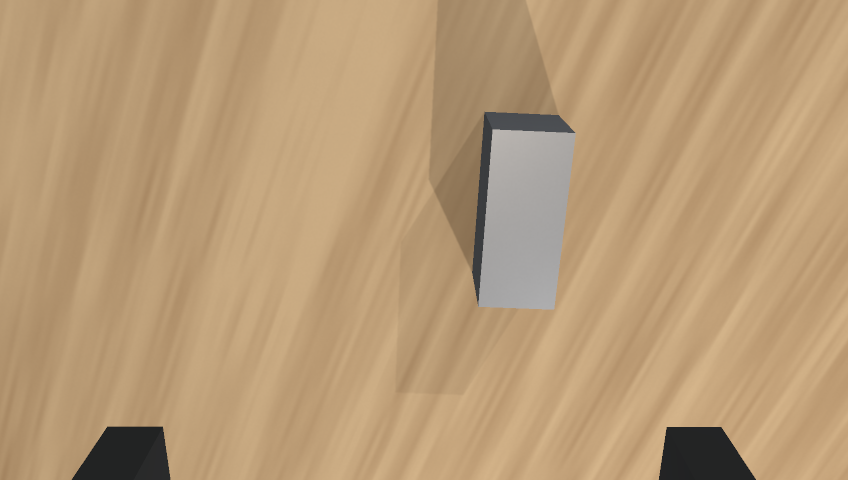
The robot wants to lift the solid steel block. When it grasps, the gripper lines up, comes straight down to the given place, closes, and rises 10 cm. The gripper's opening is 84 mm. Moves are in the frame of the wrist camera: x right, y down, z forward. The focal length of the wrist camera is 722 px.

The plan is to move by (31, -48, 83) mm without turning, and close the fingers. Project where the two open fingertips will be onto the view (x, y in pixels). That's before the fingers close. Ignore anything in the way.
(380, 198) and (673, 199)

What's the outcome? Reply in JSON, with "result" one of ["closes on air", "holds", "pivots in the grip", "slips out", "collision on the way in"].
{"result": "holds"}

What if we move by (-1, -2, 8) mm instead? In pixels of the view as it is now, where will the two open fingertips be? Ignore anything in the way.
(180, 425) and (641, 426)

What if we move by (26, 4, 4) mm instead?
(323, 464) and (797, 464)

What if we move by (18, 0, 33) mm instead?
(305, 406) and (694, 407)

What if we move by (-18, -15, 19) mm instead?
(114, 348) and (539, 349)

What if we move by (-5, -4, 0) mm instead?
(140, 425) and (632, 425)

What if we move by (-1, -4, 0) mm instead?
(165, 426) and (657, 426)
